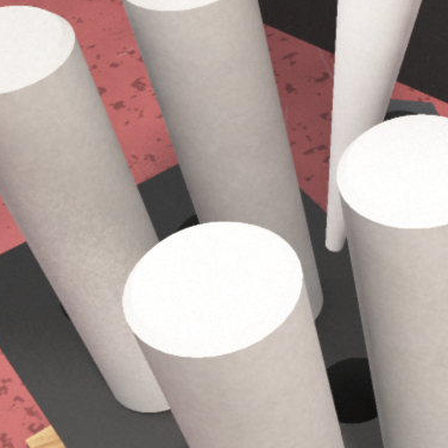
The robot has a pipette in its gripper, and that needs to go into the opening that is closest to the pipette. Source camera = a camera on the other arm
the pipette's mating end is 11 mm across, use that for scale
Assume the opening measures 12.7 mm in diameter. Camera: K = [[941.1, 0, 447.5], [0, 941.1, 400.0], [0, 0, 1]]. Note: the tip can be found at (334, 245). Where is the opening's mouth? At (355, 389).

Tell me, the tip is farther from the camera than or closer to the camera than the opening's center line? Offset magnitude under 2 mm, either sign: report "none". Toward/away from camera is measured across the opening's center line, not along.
none
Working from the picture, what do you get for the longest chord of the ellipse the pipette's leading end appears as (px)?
17
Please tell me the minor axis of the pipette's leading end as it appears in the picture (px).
12
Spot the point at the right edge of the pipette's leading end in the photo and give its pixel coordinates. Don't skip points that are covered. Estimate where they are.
(342, 245)
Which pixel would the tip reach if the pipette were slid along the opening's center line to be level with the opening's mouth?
(362, 390)
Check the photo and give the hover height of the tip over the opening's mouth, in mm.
32.1
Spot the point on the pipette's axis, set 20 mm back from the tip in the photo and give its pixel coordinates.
(358, 114)
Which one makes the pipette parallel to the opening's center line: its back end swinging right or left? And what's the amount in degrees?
16° left
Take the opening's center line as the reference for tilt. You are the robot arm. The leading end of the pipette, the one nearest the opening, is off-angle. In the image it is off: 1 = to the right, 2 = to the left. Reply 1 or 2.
2
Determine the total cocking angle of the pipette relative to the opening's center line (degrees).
16
